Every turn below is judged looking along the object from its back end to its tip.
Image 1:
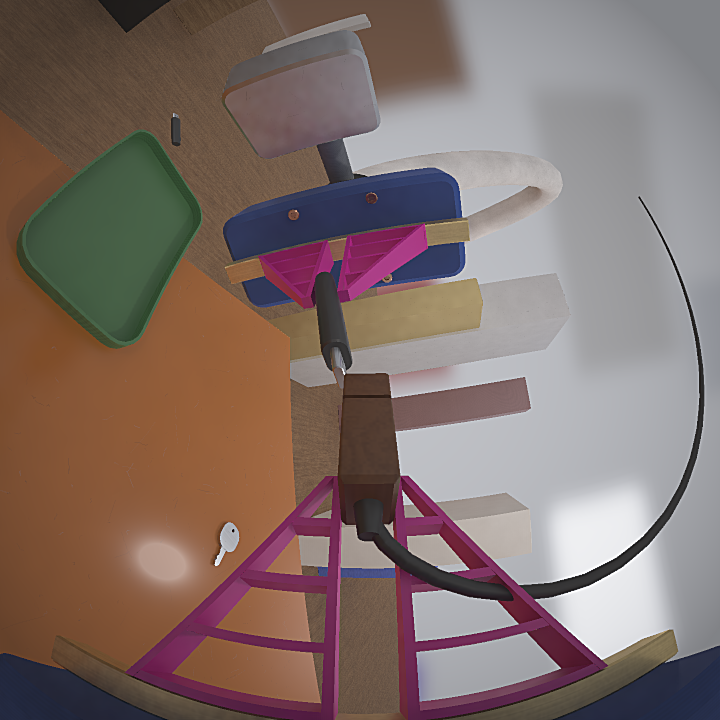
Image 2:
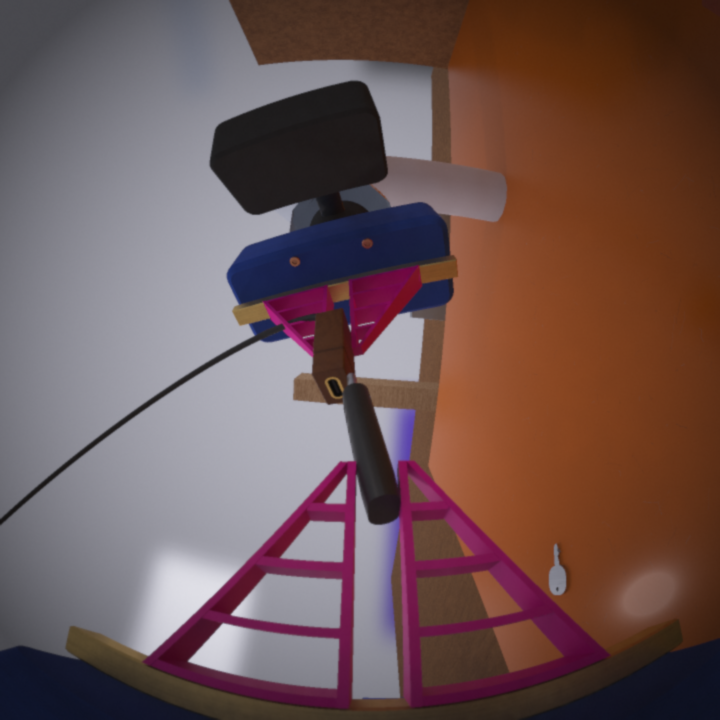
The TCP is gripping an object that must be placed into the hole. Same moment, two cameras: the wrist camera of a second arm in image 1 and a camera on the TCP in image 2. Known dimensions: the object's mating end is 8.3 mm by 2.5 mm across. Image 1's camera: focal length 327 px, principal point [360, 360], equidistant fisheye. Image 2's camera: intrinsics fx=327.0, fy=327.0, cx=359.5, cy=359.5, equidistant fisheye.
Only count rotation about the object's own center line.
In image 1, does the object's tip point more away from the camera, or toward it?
toward
